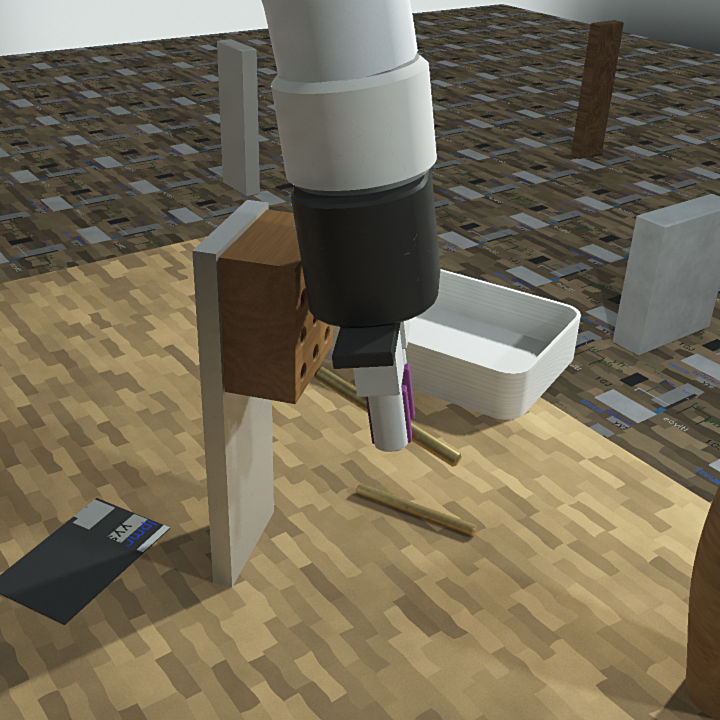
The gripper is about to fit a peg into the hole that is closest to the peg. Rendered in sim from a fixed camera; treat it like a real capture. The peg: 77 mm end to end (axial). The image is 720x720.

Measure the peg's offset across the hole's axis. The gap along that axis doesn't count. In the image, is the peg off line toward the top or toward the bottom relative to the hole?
Toward the top
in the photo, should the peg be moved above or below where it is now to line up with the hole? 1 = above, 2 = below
2
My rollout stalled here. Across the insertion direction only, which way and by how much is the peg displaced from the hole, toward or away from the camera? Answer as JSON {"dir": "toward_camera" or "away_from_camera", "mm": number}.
{"dir": "toward_camera", "mm": 3}
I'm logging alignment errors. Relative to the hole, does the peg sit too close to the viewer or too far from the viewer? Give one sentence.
It sits too close to the viewer.
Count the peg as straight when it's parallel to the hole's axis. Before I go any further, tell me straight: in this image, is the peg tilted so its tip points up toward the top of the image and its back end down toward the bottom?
Yes
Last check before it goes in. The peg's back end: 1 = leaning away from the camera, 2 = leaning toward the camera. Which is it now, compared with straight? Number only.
2
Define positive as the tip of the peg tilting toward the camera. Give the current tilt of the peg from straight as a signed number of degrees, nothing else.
-5
